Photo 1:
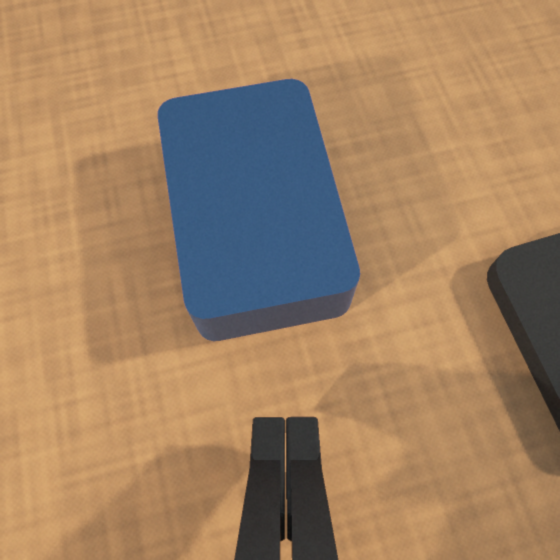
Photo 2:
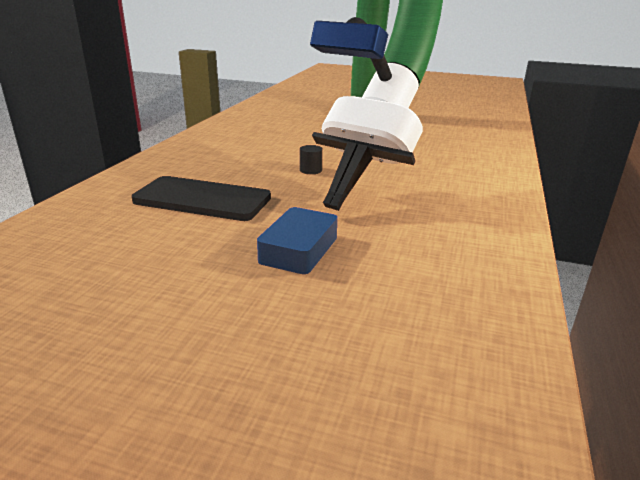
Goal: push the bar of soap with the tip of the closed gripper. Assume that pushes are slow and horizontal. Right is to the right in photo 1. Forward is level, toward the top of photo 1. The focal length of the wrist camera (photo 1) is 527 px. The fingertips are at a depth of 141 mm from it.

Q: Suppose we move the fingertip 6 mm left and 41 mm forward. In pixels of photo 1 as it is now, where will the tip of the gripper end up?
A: (264, 286)

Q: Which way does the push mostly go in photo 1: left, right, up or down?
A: up

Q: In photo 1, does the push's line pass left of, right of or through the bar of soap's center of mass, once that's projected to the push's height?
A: Through it

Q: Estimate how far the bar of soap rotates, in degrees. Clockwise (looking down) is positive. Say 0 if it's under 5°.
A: 0
